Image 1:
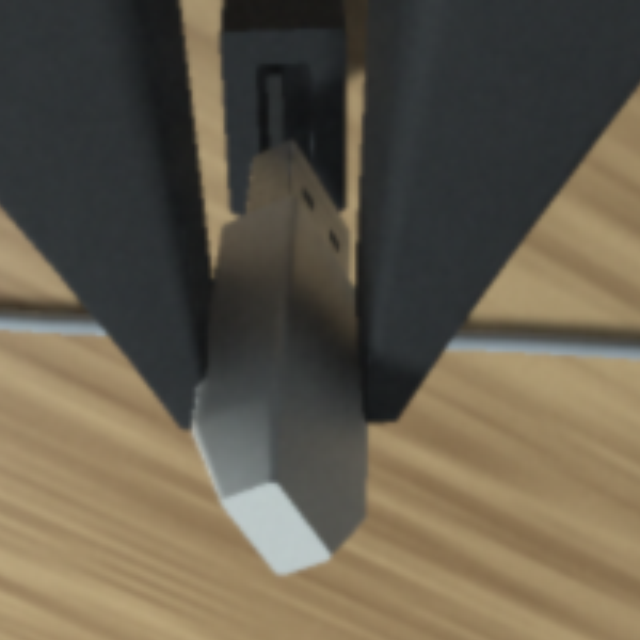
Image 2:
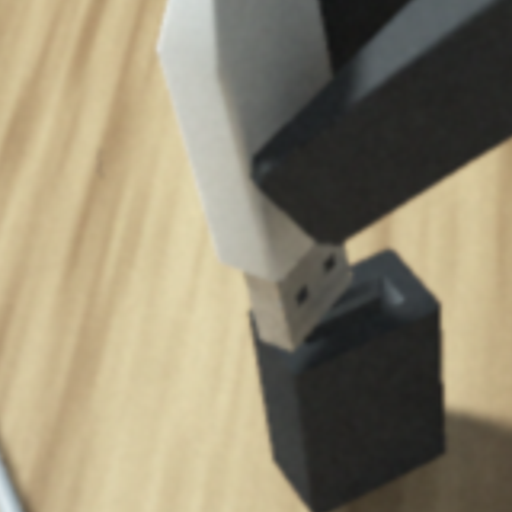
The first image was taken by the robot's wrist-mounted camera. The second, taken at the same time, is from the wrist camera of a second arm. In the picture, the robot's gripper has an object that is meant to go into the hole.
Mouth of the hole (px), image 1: (285, 126)
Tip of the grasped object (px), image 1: (302, 195)
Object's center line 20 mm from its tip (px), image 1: (292, 324)
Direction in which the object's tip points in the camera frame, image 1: [0.07, -0.69, 0.72]
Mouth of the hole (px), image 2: (345, 308)
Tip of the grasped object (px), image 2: (307, 310)
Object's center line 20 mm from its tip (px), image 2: (274, 171)
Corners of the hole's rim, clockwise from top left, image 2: (284, 317), (381, 273), (404, 300), (306, 345)
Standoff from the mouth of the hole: 4.1 mm
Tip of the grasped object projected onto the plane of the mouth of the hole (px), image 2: (310, 335)
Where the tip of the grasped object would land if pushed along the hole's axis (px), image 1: (302, 174)
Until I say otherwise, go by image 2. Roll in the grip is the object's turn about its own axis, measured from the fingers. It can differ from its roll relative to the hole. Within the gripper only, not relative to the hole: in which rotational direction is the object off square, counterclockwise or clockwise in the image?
Counterclockwise
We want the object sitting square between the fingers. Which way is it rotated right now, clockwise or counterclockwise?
Right now it's rotated counterclockwise, by 27°.
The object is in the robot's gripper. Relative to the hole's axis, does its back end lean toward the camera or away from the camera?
Away
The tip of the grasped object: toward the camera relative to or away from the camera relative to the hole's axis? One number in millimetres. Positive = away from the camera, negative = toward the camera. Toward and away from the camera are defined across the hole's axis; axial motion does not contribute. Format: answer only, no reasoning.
-3.5
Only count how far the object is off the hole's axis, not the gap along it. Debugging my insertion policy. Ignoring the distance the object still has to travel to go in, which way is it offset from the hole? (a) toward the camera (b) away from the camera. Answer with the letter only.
a
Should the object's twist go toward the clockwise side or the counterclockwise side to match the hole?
clockwise
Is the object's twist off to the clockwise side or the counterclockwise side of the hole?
counterclockwise
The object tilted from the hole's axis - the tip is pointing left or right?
Right
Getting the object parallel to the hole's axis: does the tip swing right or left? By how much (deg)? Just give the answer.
Left, 5°
